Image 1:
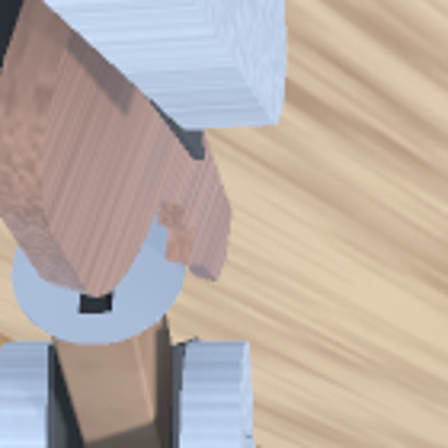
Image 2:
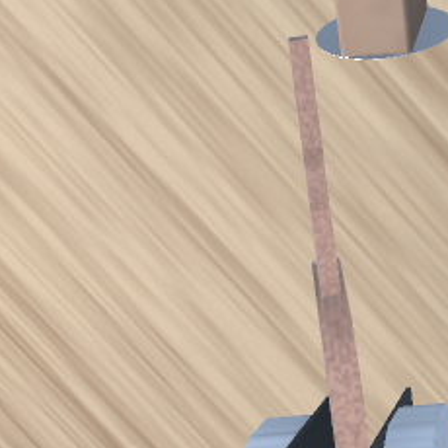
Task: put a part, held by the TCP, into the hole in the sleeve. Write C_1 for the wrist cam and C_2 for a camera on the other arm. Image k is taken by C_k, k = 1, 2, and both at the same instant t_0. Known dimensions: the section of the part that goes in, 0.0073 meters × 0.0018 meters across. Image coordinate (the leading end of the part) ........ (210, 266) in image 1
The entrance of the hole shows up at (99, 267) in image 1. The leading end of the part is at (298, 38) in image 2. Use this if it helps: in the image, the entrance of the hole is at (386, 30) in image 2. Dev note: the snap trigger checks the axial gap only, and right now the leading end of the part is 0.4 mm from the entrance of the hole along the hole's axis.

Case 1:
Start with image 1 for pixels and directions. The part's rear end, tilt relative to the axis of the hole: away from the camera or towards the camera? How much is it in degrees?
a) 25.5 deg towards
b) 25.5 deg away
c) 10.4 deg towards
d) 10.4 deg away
c
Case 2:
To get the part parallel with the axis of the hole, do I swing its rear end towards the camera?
No
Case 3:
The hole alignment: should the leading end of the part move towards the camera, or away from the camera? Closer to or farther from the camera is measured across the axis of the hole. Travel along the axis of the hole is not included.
Away
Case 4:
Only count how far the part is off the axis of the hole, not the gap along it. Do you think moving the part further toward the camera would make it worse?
Yes
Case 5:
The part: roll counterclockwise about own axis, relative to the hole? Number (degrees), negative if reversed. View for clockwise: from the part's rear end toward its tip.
-17.2
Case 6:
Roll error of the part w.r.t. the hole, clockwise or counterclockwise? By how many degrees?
Clockwise, 17.2 deg
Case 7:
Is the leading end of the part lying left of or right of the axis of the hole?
Right
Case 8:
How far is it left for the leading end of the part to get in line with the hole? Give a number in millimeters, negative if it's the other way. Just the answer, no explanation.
8.3
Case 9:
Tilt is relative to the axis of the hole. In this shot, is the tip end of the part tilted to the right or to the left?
It's tilted to the right.
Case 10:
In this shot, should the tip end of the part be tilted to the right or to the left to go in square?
It should be tilted to the left.
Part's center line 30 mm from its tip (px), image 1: (144, 101)
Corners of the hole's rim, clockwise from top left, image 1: (87, 223), (119, 223), (111, 313), (78, 313)
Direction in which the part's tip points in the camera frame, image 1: [0.08, 0.39, 0.92]
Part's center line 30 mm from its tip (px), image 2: (336, 339)
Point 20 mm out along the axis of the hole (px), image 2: (406, 216)
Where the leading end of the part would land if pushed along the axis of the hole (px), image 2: (297, 34)
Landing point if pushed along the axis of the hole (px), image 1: (211, 268)
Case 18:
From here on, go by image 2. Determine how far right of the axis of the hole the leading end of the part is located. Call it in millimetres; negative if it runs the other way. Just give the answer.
-8.3
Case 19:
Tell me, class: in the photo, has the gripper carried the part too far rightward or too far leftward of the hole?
It has carried it too far leftward.
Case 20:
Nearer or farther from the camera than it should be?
farther
